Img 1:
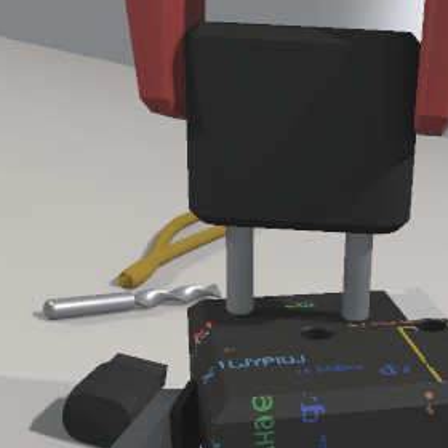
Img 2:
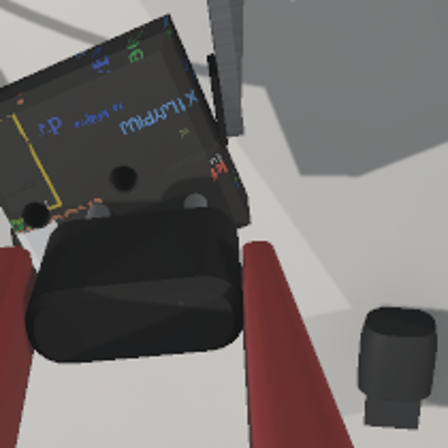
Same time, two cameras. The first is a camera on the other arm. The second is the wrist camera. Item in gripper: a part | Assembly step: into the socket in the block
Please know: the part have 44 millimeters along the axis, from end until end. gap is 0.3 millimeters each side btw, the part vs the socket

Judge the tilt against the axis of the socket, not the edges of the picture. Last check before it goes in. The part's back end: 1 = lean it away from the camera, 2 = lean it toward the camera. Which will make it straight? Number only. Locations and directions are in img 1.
2
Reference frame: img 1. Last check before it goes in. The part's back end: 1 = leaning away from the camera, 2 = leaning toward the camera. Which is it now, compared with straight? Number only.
1
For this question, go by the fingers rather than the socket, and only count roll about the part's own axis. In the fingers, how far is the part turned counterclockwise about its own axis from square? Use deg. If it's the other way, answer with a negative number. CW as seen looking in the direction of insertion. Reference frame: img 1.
5.0
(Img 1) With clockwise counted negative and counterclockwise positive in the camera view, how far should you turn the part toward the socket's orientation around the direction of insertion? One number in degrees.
+16.7°
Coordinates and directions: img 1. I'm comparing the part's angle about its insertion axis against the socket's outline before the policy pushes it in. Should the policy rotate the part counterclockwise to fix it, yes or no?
Yes.
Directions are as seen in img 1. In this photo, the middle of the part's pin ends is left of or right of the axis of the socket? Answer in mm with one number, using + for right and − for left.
-13
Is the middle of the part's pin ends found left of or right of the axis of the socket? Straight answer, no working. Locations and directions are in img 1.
Left
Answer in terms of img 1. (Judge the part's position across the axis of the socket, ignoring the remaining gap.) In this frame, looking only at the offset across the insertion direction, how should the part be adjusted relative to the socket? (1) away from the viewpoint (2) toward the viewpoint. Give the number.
2
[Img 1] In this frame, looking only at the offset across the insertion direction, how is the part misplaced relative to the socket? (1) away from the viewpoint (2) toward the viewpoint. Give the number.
1
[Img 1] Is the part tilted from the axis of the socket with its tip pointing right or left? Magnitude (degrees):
Left, 0.4°
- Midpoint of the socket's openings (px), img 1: (374, 328)
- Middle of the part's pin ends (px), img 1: (297, 315)
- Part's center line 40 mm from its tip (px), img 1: (303, 57)
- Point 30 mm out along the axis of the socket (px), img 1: (385, 139)
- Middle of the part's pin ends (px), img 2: (147, 207)
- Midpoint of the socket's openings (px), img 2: (79, 197)
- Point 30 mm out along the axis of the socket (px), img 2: (59, 264)
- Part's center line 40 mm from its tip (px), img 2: (135, 313)
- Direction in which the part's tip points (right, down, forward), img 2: [0.01, -0.50, 0.87]
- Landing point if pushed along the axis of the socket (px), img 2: (147, 207)
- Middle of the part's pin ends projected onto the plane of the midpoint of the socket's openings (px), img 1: (297, 316)
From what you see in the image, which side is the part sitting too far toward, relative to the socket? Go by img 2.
The right
